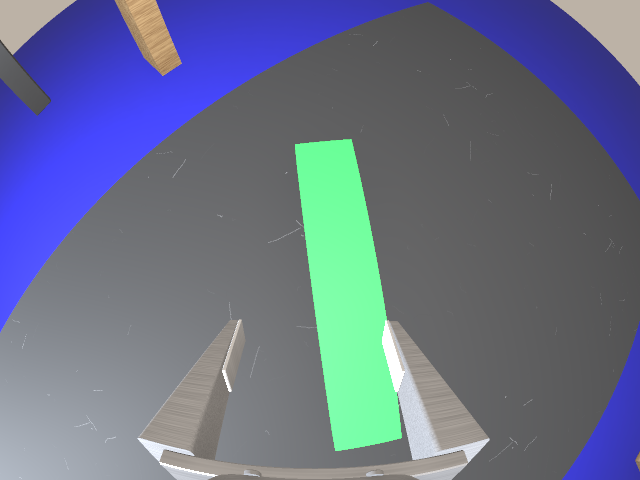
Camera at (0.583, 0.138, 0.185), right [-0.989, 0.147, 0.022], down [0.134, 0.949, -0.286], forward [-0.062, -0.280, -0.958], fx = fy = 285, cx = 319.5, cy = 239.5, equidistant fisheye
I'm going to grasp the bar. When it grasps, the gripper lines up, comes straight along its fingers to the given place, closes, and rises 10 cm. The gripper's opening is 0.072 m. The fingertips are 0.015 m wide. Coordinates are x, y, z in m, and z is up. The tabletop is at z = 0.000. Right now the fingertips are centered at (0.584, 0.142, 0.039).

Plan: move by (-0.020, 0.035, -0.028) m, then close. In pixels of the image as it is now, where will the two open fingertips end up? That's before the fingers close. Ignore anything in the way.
(294, 380) and (411, 376)

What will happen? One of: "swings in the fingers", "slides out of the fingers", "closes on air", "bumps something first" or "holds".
holds
